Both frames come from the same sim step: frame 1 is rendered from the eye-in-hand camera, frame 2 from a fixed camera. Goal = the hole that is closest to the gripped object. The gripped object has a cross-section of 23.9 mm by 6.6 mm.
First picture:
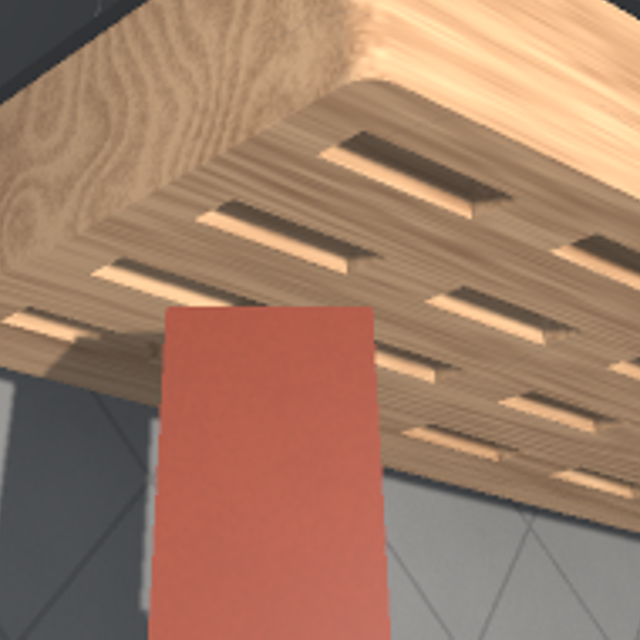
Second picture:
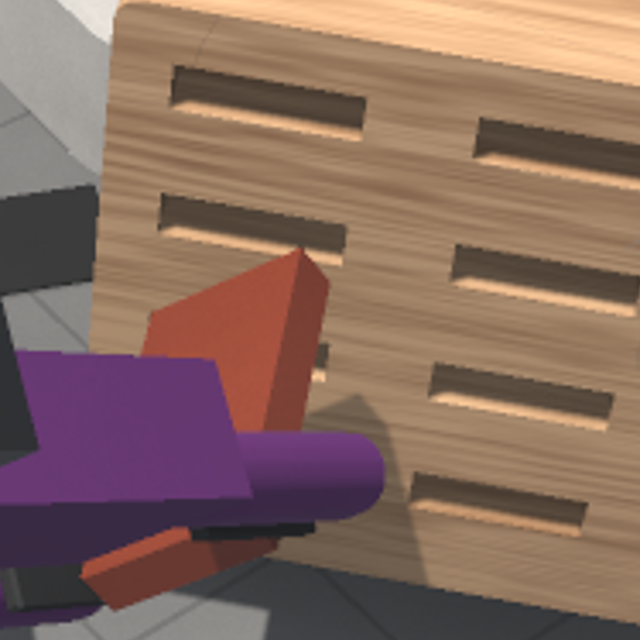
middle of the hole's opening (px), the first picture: (292, 238)
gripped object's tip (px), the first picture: (269, 316)
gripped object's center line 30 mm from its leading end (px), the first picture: (269, 612)
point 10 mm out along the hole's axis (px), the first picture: (294, 322)
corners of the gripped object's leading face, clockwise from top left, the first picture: (166, 305), (372, 305), (369, 326), (169, 326)
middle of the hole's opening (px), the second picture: (252, 229)
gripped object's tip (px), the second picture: (240, 296)
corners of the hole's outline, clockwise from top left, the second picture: (161, 192), (348, 225), (341, 266), (157, 233)
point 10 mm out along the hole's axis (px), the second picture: (239, 281)
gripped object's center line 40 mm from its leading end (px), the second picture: (186, 527)
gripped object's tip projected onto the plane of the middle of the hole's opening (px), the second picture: (250, 255)
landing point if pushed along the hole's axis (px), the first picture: (269, 250)
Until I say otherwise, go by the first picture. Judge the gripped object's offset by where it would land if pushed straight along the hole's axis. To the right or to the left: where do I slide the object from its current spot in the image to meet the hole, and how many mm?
To the right, 2.9 mm
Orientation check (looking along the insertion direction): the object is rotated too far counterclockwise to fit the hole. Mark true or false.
True
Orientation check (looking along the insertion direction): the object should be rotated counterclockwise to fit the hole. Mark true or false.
False
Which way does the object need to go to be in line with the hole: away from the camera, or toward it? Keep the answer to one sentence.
It needs to go toward the camera.
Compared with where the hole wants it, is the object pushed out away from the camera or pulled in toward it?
Pushed out
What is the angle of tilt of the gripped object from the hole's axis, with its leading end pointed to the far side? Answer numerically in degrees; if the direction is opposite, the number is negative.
0
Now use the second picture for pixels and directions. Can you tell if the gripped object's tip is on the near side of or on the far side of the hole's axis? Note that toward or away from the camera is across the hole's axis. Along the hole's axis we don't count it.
far side
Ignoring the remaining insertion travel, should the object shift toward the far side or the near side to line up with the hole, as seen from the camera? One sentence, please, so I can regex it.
It should shift toward the near side.
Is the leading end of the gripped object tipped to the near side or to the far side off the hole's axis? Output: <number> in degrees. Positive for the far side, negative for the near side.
0
